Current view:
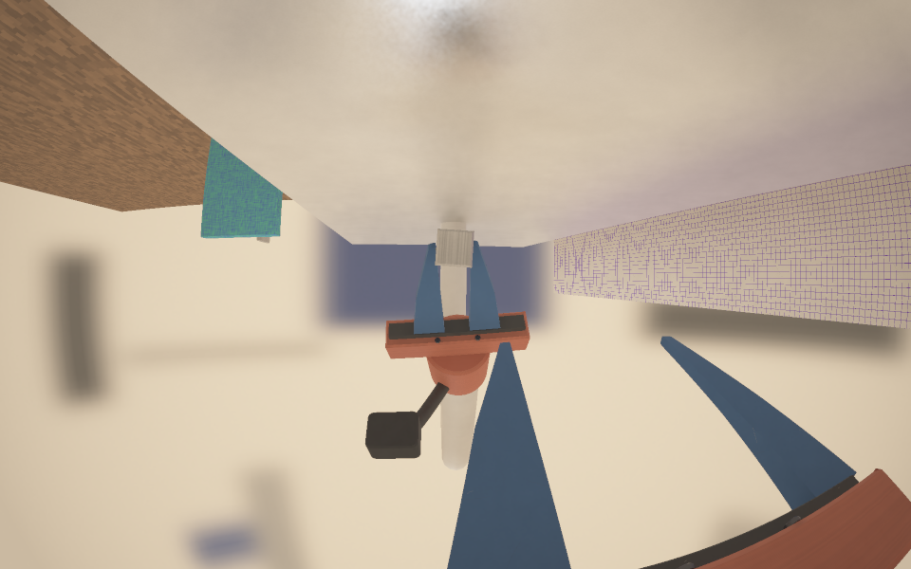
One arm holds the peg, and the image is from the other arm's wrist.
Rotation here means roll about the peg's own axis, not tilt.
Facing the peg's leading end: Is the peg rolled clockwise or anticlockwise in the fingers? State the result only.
Clockwise
